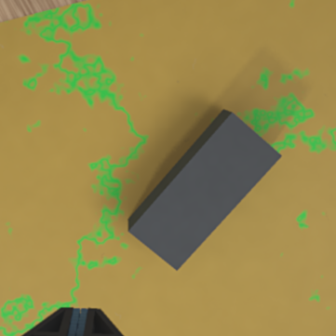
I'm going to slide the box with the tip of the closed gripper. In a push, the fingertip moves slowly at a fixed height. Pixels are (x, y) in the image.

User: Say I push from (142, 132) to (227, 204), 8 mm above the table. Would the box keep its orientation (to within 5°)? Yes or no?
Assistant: No
